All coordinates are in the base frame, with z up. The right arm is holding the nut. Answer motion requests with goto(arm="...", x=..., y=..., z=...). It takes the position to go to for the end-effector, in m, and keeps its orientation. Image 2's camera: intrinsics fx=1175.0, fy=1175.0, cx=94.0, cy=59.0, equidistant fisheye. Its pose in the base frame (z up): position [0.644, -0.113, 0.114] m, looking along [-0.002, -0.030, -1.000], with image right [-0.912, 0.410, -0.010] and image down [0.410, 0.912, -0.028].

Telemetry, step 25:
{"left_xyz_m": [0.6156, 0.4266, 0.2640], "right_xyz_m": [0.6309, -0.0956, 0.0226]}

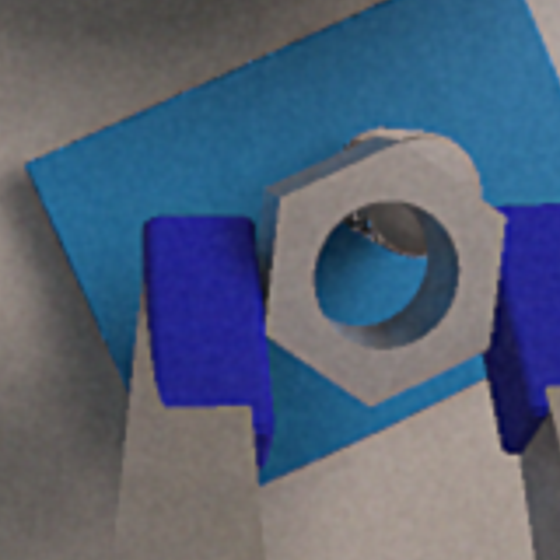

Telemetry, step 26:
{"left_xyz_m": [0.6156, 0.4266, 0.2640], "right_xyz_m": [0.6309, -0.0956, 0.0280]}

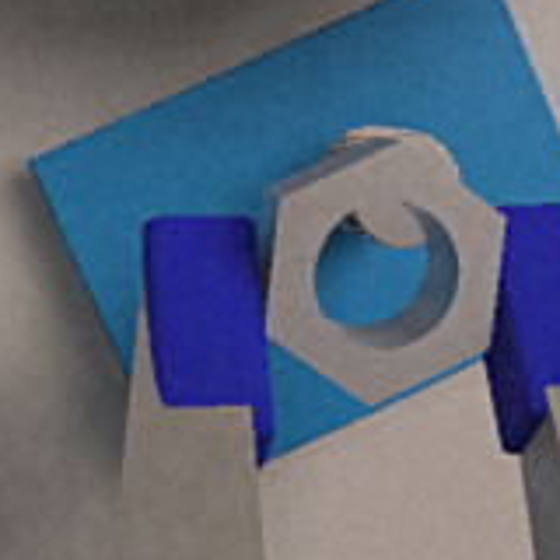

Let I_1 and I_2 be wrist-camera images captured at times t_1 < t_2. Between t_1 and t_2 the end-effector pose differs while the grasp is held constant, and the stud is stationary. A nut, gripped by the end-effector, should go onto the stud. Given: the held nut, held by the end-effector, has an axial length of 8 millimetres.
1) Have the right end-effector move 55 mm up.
goto(arm="right", x=0.6309, y=-0.0956, z=0.0830)
